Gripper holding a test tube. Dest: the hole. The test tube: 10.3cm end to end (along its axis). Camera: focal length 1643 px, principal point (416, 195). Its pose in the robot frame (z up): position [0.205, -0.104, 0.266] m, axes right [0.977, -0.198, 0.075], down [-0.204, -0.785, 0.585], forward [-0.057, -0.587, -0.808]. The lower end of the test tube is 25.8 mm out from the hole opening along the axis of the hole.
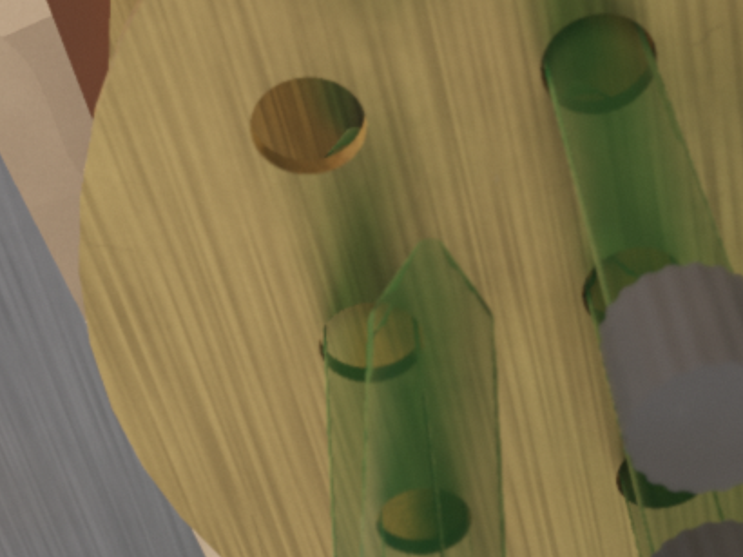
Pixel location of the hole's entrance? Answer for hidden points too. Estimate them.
(308, 126)

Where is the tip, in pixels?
(430, 249)

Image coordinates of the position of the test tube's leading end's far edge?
(431, 260)

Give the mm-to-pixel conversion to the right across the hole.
9.1

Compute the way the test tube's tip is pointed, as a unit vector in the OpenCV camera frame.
[0.00, -0.66, 0.75]

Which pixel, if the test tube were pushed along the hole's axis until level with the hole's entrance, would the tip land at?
(411, 105)

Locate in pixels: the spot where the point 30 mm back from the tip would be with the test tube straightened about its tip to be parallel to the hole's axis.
(460, 470)

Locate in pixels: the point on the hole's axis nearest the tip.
(314, 272)

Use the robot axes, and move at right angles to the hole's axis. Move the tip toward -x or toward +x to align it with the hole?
-x

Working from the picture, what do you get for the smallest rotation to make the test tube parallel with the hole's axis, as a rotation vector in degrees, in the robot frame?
[-4, 5, 0]

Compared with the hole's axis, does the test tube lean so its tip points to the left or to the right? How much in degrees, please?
right, 5°

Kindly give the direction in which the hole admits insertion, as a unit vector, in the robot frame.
[0.00, 0.00, -1.00]

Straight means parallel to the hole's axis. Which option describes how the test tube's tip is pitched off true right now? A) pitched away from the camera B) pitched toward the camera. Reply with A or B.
B

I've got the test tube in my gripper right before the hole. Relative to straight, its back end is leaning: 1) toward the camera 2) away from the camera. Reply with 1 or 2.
2

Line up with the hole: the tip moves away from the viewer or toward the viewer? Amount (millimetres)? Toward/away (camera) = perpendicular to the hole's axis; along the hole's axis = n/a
away, 1.6 mm

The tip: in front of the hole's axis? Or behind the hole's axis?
in front

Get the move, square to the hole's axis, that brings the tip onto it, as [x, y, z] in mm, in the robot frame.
[-11.6, 0.1, 0.0]
